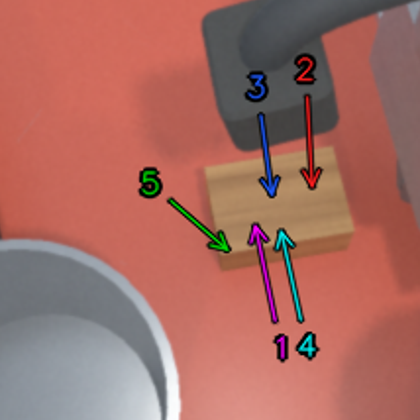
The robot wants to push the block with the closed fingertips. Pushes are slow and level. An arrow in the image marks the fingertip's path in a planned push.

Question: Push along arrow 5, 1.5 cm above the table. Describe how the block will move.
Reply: It slides, and turns counterclockwise by about 20° (seen from above).
